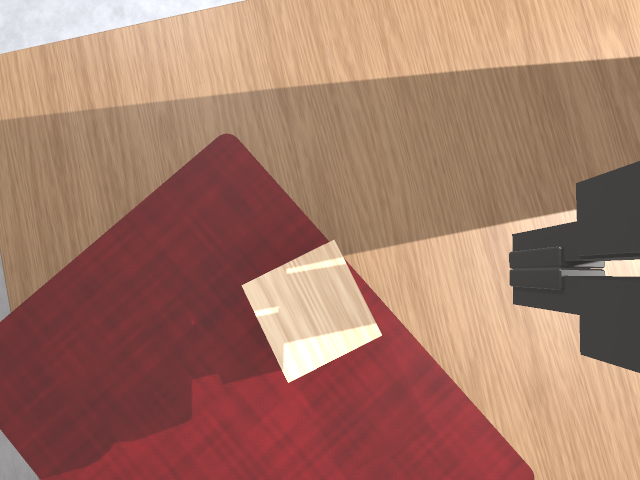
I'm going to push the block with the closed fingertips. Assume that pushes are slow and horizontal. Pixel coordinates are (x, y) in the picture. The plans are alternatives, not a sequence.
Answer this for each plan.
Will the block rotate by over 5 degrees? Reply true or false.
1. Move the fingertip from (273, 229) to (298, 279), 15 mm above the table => false
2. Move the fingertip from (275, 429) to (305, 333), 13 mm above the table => false
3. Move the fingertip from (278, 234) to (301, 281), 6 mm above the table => false
